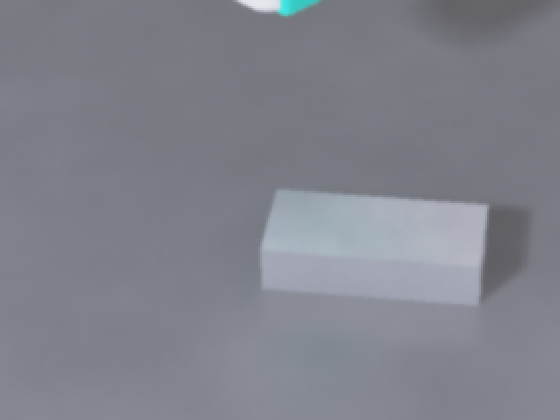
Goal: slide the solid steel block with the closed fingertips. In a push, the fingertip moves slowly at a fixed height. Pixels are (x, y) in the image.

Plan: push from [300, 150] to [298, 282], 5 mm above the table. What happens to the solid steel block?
It slides, and turns counterclockwise by about 70° (seen from above).
